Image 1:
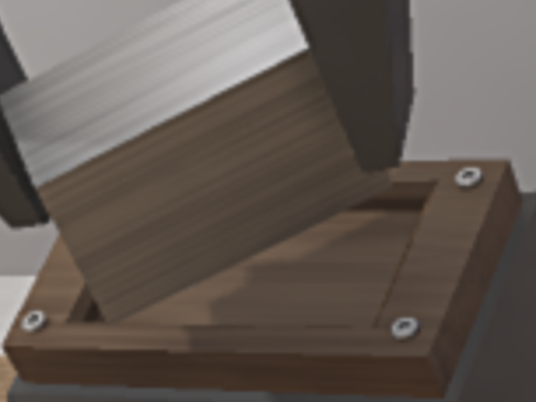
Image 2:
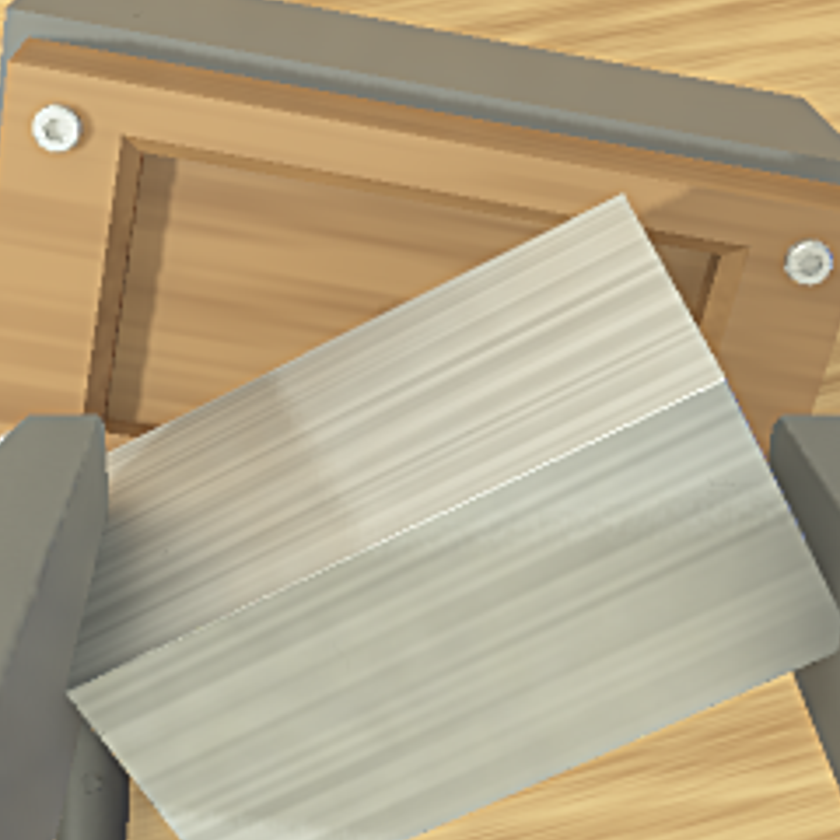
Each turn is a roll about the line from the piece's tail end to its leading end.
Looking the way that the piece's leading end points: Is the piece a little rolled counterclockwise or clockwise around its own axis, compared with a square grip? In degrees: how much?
Counterclockwise, 28.3 degrees
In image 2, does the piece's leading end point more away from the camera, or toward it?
Away
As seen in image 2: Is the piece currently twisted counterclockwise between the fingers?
Yes
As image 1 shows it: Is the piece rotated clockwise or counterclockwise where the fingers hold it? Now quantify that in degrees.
Counterclockwise, 28.3 degrees
